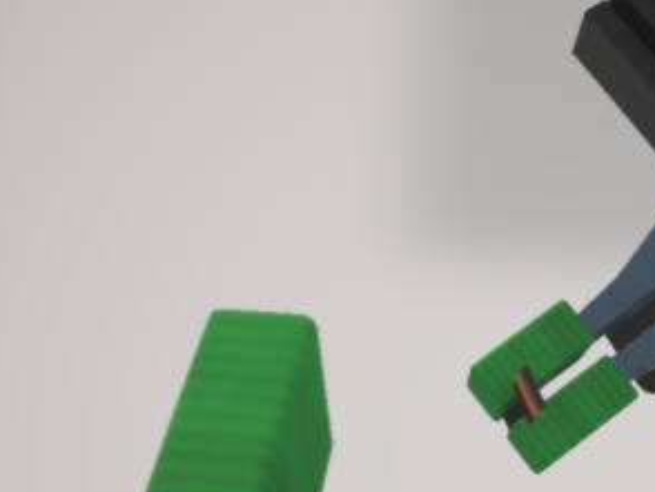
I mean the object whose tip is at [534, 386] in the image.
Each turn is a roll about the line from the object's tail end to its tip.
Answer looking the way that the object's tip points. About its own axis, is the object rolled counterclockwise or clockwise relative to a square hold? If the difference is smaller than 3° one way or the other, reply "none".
Counterclockwise
